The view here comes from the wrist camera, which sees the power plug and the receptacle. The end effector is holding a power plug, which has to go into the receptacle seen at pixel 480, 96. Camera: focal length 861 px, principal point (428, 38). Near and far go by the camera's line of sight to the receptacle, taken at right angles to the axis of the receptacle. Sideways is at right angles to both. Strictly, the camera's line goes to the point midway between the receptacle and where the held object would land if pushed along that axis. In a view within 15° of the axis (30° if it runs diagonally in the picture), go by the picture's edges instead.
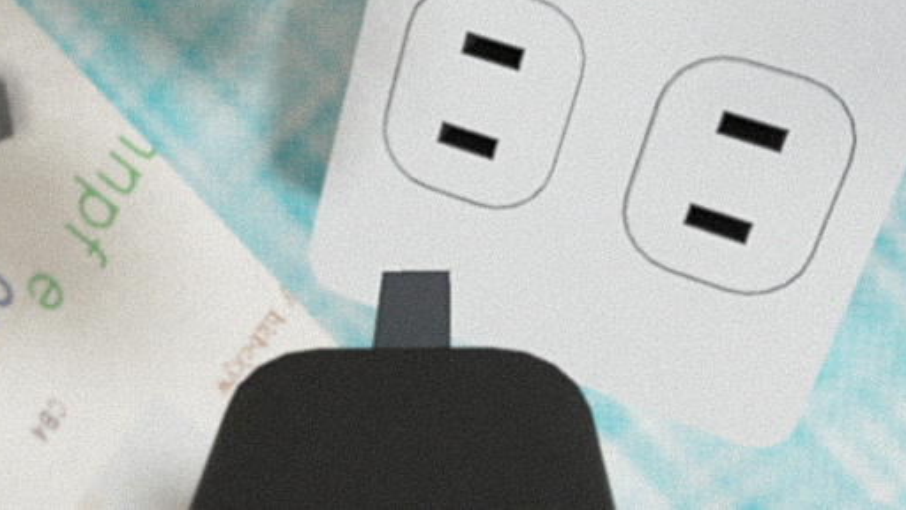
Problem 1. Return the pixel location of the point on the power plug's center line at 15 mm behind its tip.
(412, 449)

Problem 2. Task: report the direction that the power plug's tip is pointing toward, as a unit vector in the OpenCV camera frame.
[0.02, -0.26, 0.97]

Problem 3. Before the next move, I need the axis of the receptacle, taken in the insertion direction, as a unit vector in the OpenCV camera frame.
[0.24, -0.19, 0.95]

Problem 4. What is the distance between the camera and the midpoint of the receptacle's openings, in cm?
11.3 cm

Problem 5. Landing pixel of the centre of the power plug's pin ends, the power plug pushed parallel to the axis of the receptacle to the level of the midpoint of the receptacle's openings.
(485, 198)

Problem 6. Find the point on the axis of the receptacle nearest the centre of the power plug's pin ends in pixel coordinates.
(408, 195)

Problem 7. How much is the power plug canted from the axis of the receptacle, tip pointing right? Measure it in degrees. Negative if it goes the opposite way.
-13.0

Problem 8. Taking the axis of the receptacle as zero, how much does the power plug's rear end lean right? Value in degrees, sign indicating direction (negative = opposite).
13.0

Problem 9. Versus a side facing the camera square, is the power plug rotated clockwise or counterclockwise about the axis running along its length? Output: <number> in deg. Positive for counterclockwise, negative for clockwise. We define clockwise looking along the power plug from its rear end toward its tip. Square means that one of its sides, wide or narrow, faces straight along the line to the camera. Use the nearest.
3.9

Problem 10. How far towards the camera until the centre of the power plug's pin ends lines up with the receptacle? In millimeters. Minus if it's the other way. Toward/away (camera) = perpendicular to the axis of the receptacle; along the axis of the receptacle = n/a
12.0

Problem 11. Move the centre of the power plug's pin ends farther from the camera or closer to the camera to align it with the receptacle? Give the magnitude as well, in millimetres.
closer, 12.0 mm

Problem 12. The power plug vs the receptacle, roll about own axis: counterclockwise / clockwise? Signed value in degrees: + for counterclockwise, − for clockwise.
15.2

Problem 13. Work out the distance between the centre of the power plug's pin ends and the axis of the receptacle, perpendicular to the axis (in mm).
14.0 mm
